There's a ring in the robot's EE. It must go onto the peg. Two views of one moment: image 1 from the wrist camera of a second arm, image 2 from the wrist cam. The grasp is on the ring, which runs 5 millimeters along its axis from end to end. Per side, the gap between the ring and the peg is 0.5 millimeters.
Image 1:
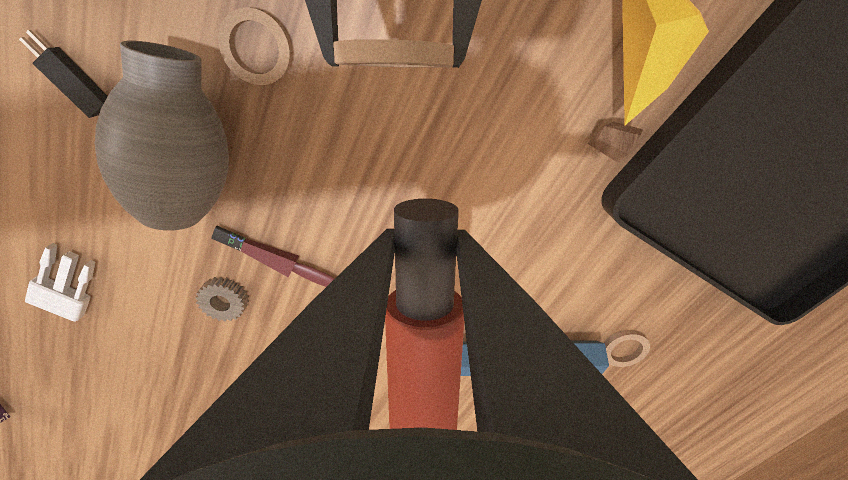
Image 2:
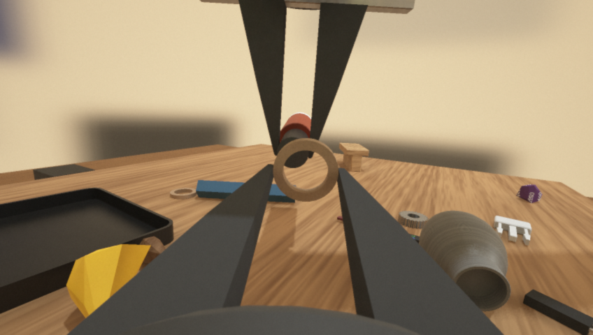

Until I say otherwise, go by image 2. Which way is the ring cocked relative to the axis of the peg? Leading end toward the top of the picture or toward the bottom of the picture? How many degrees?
Up, 3°
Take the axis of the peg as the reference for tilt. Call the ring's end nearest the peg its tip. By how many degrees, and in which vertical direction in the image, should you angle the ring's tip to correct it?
3° down
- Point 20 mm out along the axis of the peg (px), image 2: (290, 161)
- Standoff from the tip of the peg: 40 mm
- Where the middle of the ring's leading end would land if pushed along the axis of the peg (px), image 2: (306, 149)
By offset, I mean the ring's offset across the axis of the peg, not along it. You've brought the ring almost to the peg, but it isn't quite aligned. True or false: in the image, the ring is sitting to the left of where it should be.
False
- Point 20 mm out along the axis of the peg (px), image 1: (427, 142)
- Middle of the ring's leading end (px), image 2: (305, 168)
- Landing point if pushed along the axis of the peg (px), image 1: (397, 212)
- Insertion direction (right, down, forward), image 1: [-0.01, 0.90, 0.43]
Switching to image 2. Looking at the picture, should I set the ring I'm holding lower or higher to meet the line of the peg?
lower
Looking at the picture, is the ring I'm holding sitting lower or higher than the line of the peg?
higher
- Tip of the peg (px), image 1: (426, 209)
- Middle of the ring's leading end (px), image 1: (394, 65)
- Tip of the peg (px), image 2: (292, 153)
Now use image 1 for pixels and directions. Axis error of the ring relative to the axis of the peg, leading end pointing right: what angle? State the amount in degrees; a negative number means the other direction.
-1
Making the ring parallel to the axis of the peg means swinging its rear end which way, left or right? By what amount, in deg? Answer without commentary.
Left, 1°
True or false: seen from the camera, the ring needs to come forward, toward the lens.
False
